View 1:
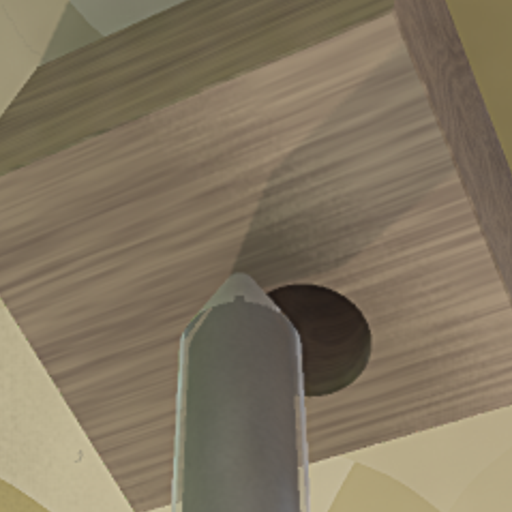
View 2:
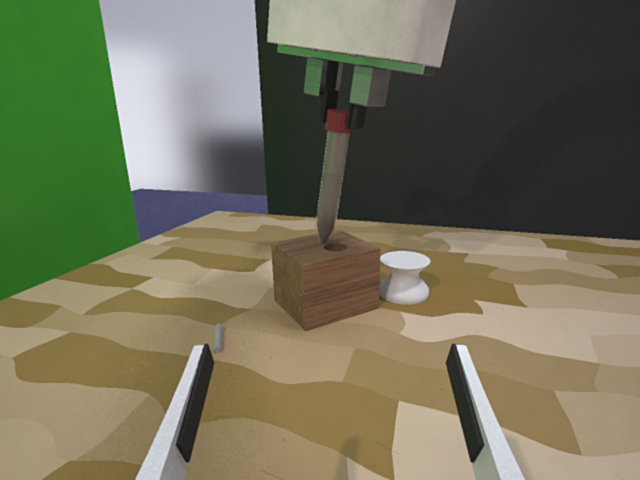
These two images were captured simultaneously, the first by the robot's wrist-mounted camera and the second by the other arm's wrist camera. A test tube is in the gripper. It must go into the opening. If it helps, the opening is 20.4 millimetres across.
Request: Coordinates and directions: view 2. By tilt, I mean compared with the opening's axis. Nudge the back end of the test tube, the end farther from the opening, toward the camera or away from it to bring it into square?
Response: Away from it

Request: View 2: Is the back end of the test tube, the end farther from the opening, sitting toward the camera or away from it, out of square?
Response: Toward the camera

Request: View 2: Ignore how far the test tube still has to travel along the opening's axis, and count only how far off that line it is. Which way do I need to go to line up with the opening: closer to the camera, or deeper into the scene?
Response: Closer to the camera.

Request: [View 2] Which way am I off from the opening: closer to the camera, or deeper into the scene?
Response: Deeper into the scene.

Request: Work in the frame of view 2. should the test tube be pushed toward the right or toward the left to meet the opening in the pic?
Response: toward the right

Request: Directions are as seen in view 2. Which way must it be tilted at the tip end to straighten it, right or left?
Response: right

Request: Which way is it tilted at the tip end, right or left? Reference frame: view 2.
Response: left
